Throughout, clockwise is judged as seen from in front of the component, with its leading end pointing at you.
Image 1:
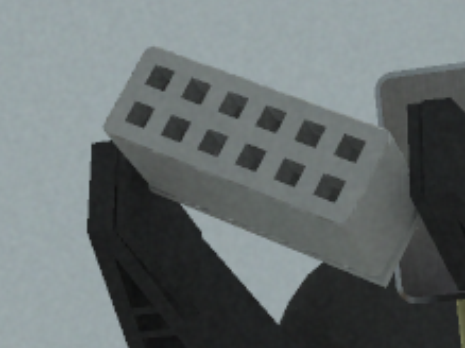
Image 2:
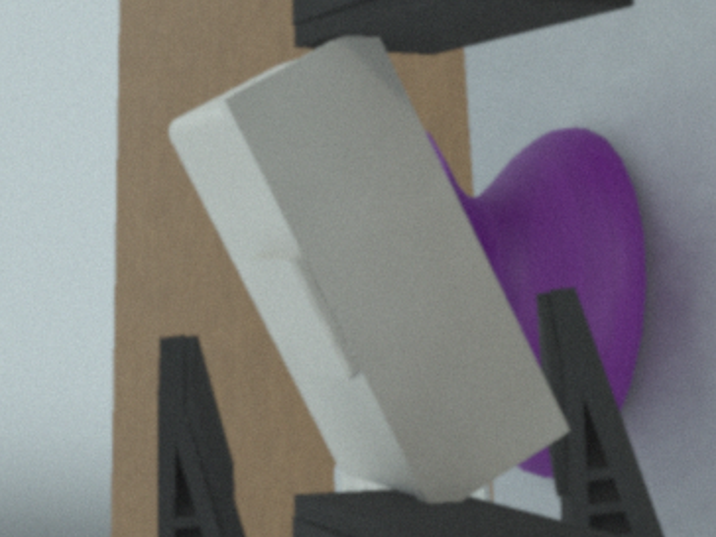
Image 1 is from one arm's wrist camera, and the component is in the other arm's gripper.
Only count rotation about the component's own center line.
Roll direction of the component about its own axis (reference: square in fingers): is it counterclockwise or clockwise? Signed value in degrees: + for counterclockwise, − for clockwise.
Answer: -28
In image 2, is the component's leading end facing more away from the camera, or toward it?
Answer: away
